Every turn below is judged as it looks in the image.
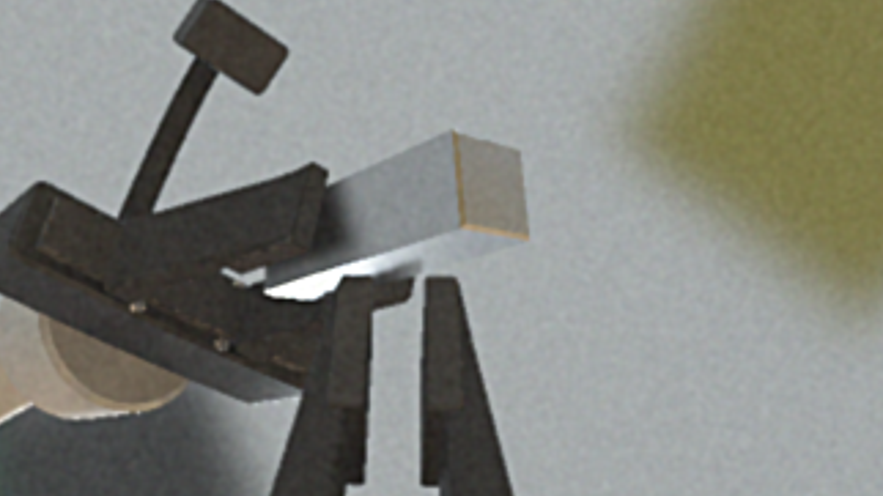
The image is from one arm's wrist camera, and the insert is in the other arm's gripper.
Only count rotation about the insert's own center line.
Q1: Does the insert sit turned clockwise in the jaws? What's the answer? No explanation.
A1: no
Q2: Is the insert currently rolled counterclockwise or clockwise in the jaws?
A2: counterclockwise
